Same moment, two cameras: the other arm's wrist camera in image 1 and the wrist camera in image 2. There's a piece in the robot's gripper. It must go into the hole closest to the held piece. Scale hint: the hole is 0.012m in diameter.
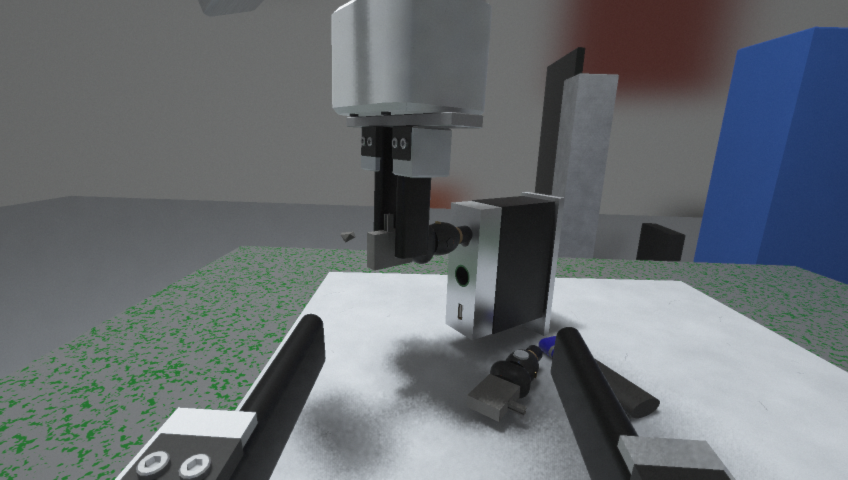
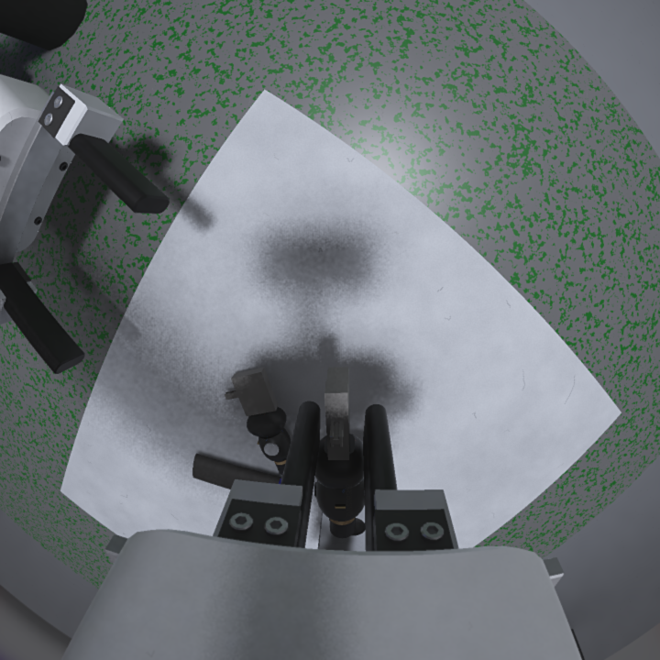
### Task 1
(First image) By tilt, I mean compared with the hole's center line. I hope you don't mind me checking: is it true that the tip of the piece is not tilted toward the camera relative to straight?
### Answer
Yes

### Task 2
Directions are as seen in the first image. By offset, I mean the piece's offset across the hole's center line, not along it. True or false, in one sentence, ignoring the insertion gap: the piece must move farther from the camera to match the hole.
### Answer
True, it must move farther from the camera.

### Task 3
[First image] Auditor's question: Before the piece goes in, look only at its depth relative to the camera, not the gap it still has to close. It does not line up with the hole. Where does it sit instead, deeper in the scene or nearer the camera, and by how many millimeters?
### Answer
Nearer the camera, 6.2 mm

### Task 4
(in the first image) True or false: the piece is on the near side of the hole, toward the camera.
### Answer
True

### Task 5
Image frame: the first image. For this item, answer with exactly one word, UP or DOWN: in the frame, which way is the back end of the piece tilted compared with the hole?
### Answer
DOWN

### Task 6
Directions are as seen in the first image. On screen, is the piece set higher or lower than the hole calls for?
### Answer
higher

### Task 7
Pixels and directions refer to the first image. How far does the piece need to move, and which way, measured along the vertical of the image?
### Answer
2.9 mm toward the bottom

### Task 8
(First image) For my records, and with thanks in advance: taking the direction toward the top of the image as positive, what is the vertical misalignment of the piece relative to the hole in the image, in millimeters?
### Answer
+2.9 mm
